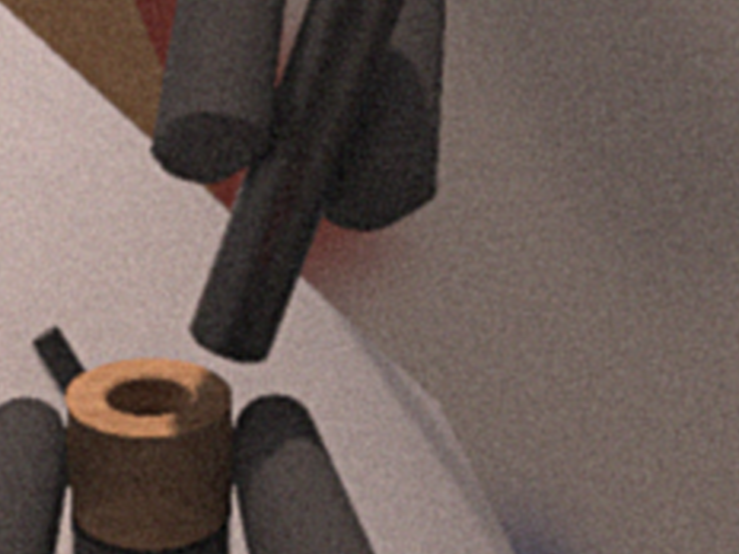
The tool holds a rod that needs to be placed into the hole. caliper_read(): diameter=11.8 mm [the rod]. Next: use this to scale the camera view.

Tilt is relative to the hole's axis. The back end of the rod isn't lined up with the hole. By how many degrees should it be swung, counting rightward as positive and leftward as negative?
-19.3°

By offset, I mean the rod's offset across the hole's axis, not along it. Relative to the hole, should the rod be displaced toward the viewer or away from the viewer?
Away from the viewer

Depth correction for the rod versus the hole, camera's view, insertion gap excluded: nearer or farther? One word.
farther

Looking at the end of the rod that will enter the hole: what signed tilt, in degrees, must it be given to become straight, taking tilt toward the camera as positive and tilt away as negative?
-4.5°

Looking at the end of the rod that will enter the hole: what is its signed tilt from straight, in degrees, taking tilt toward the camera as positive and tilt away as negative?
4.5°

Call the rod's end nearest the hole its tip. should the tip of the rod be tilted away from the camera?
yes

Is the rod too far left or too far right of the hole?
right

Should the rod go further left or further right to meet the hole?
left

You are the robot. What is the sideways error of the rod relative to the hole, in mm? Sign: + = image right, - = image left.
+11.1 mm
